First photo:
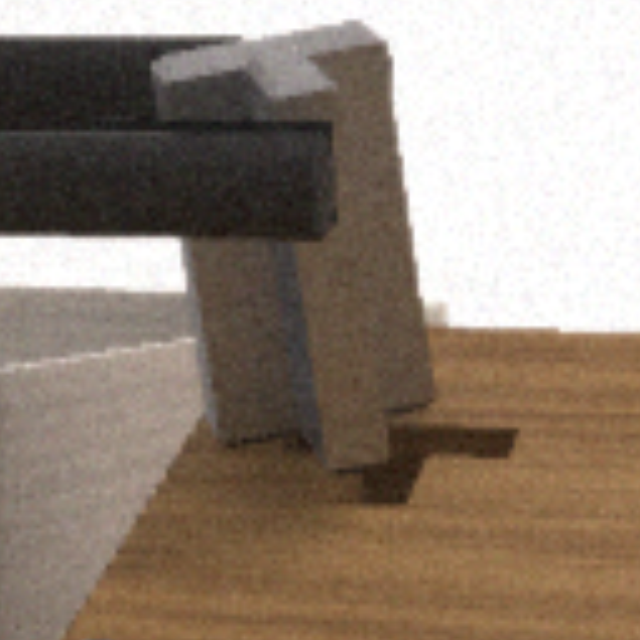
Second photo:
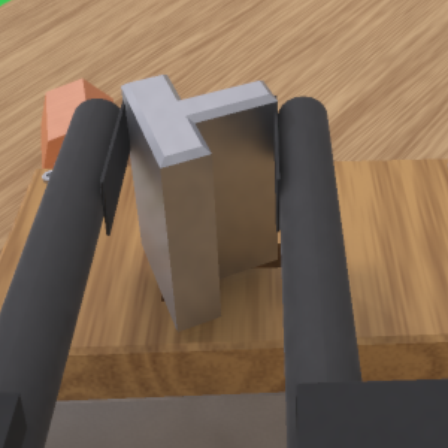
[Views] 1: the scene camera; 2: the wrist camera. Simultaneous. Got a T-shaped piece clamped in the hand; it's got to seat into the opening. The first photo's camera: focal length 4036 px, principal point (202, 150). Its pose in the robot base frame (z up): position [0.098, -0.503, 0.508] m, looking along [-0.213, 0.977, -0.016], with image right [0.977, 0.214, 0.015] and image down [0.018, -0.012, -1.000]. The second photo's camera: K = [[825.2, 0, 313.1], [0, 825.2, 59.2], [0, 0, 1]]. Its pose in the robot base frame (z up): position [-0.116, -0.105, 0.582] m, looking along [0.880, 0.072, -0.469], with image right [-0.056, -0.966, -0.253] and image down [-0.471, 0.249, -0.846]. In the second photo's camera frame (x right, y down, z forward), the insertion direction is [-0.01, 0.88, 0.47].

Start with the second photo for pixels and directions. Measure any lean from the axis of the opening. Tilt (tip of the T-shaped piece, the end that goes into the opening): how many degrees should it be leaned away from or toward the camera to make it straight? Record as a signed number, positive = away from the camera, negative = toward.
-6°
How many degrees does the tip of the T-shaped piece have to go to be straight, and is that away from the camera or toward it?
6°, toward the camera
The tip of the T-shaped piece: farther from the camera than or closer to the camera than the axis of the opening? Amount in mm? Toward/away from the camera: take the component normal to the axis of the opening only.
Closer, 6.0 mm
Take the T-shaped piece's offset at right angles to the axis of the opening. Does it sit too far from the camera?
No.
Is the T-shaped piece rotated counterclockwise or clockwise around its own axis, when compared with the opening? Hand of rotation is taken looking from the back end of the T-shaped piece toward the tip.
Counterclockwise
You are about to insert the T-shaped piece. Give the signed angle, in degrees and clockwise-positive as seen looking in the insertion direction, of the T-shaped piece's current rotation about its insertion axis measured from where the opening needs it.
-22°
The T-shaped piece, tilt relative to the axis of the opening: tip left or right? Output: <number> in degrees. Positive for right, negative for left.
0
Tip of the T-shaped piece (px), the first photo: (337, 441)
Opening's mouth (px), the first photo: (389, 464)
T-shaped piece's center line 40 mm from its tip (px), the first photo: (285, 96)
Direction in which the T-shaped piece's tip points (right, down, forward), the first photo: [0.15, 0.96, 0.26]
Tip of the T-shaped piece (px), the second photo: (216, 270)
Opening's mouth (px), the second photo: (226, 256)
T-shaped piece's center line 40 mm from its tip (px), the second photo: (207, 121)
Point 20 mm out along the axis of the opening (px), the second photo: (222, 182)
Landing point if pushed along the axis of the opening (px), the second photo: (217, 277)
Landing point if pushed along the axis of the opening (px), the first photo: (337, 457)
